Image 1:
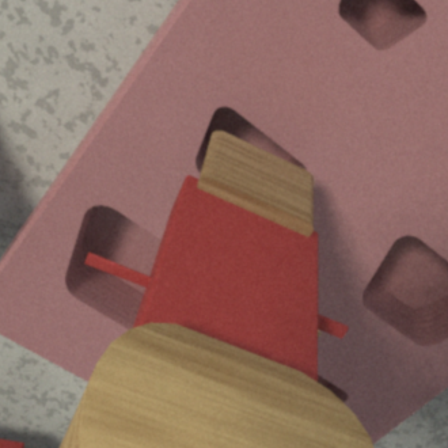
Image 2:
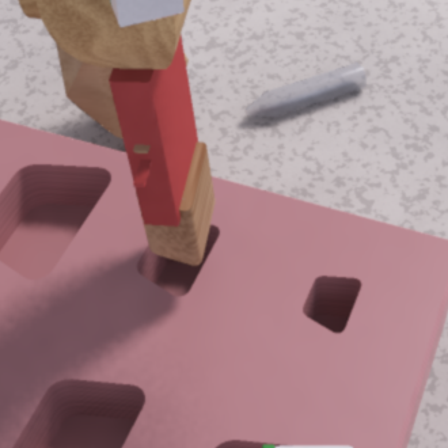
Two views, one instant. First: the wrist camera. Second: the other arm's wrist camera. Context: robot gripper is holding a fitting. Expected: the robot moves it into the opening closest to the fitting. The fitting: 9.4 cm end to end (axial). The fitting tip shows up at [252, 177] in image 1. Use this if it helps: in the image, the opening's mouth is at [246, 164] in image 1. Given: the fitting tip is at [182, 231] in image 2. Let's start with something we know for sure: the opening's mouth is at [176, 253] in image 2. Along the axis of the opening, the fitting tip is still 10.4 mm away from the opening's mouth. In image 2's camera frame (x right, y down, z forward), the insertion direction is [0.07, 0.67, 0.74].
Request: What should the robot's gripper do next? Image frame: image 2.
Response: Swing the fitting's back end 3 deg right, pivoting on its tip. Twist it 13 deg clockwise, as seen from its back end. Shift the fitting 2.2 mm left and 1.6 mm away from the camera. Then guide it straight in.
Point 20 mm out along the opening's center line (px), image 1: [240, 208]
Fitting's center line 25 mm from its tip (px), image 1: [241, 246]
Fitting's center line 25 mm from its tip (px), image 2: [167, 157]
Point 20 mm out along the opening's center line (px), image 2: [168, 200]
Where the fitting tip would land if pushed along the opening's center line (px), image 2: [185, 257]
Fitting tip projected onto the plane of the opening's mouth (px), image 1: [255, 156]
